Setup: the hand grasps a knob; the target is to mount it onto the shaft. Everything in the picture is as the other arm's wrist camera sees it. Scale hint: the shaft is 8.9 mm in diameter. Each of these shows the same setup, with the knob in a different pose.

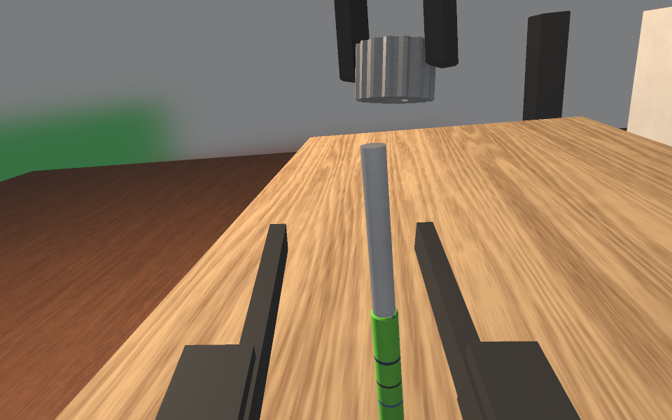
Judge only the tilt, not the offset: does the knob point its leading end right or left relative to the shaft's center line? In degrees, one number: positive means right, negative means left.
-5
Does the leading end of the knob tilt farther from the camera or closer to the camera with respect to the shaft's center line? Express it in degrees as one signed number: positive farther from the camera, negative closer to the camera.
-11
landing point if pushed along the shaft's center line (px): [396, 144]

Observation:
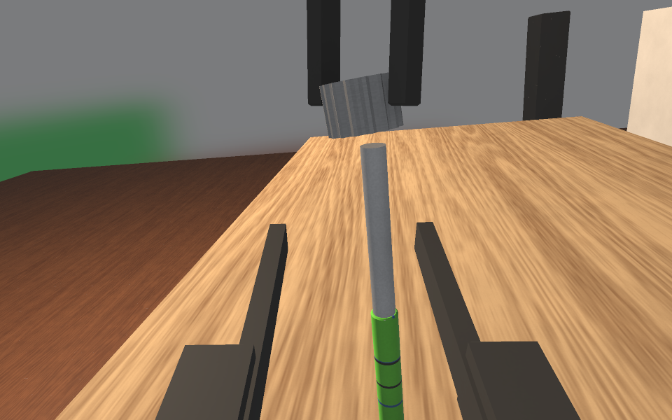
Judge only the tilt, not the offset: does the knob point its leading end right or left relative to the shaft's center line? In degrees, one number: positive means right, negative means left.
5
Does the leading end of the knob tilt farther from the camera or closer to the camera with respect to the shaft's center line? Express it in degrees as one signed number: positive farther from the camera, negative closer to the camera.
-5
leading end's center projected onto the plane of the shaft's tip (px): [366, 146]

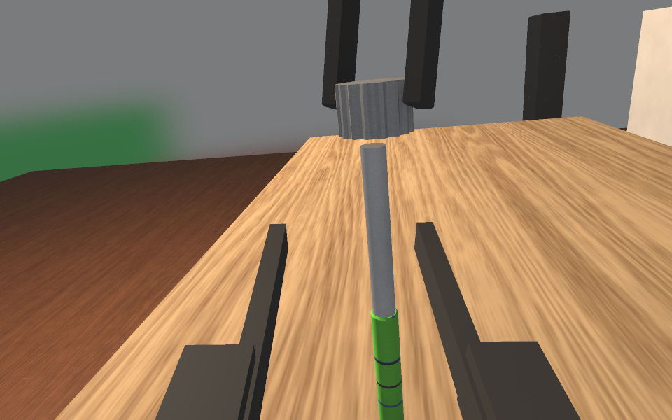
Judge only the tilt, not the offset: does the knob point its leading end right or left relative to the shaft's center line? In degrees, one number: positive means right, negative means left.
0
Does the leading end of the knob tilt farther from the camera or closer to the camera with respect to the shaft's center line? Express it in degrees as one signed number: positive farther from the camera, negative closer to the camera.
-1
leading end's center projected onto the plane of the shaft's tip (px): [376, 143]
